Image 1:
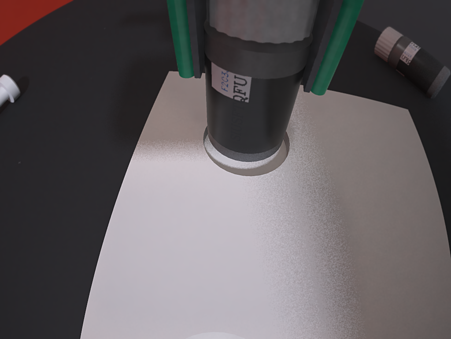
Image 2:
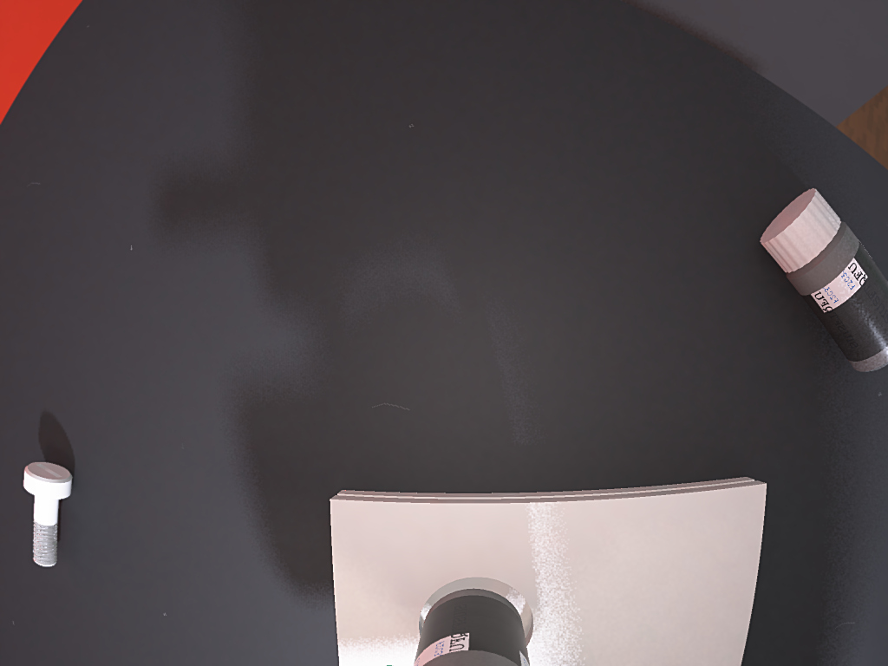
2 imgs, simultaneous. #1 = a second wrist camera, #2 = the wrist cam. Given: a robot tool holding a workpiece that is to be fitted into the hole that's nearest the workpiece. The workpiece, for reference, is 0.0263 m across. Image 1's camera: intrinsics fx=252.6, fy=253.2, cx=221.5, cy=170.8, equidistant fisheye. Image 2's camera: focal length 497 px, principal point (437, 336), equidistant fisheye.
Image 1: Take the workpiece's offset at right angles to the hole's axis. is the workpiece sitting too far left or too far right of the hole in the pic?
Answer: too far left

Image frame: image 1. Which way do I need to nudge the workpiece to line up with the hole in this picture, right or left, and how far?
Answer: Right, 0.8 mm
